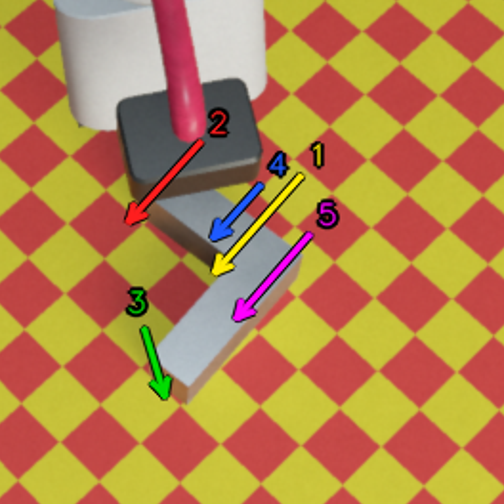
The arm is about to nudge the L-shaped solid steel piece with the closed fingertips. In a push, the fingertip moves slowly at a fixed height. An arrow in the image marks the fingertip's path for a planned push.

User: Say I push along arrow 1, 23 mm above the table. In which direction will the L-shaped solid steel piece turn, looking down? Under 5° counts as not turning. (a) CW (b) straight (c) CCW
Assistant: b
